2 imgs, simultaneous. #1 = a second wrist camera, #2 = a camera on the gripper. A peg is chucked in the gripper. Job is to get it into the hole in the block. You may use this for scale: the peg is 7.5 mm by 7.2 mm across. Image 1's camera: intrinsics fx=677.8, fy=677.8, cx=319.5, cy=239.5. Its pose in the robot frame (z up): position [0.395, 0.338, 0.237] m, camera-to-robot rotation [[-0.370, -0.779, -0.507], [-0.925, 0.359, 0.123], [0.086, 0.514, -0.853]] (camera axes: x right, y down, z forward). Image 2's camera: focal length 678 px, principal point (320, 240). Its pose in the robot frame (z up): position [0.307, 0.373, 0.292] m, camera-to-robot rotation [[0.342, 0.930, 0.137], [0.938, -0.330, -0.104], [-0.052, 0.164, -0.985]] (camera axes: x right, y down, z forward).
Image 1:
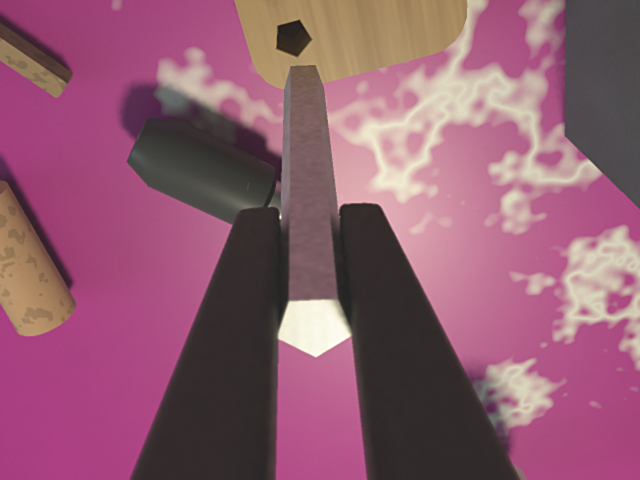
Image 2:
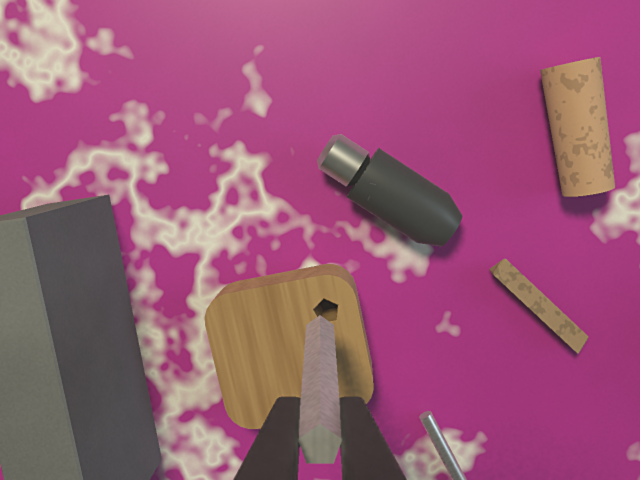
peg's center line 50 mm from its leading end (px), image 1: (309, 216)
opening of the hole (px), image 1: (292, 38)
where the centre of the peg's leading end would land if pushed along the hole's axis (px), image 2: (324, 305)
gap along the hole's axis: 24.8 mm
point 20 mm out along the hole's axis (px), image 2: (323, 330)
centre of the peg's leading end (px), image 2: (319, 329)
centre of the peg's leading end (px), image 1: (303, 82)
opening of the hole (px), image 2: (326, 311)
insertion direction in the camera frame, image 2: [0.05, -0.16, 0.99]
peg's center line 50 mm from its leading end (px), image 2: (319, 398)
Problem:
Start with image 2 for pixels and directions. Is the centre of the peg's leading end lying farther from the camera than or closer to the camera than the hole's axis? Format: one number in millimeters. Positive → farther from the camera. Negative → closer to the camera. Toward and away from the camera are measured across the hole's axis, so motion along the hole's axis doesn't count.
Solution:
-1.7
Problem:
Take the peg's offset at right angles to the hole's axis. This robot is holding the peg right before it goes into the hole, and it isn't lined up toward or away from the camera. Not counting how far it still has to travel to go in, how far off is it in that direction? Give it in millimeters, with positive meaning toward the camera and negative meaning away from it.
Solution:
+1.7 mm
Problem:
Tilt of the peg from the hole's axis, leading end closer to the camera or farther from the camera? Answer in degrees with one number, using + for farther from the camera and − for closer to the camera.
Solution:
1
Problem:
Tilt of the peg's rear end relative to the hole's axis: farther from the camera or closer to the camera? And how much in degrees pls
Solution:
closer, 1°
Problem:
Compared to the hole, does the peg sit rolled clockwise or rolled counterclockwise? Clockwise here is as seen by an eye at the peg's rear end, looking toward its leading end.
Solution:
clockwise
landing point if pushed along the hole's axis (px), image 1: (296, 46)
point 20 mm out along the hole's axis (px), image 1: (298, 65)
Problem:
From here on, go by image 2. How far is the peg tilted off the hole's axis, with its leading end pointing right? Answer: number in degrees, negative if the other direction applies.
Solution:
-3
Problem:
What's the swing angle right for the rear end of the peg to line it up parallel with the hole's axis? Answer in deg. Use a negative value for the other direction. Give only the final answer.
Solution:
-3
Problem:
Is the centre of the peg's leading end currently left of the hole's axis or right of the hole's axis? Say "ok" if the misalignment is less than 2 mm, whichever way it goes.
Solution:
ok
